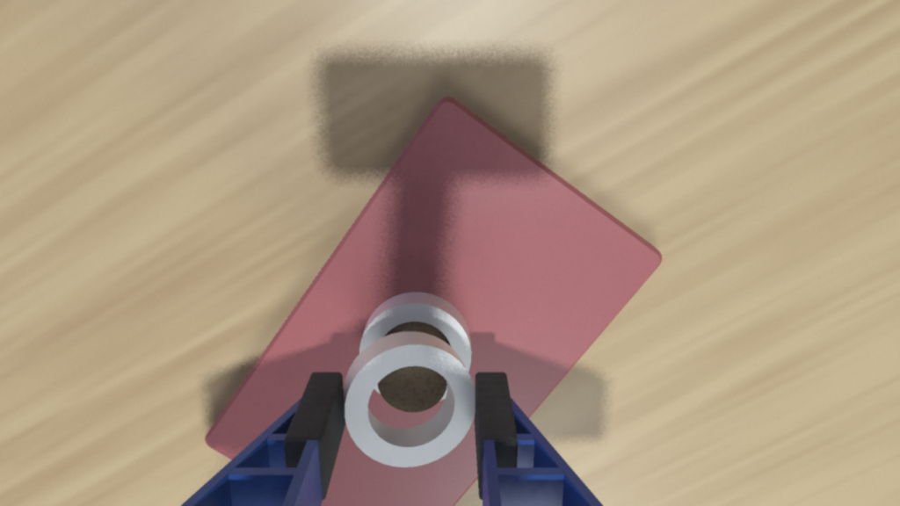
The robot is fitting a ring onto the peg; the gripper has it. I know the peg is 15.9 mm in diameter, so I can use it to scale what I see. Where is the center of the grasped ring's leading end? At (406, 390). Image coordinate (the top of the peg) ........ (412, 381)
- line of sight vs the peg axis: 28 degrees
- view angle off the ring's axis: 26 degrees
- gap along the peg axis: 4.0 mm
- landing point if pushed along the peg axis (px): (407, 381)
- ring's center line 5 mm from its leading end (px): (409, 400)
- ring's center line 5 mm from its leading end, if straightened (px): (404, 401)
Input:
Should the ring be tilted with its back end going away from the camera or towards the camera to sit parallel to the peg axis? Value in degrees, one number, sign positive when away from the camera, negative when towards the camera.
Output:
5
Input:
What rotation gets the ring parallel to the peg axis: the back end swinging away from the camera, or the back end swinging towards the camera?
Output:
away
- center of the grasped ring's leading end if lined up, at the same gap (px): (411, 389)
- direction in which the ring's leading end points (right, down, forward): [-0.20, -0.22, 0.96]
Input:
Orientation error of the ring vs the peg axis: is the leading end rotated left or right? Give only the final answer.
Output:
left
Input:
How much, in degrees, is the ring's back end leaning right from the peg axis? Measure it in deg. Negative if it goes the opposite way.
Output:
11
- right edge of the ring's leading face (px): (466, 392)
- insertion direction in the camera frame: [0.00, -0.28, 0.96]
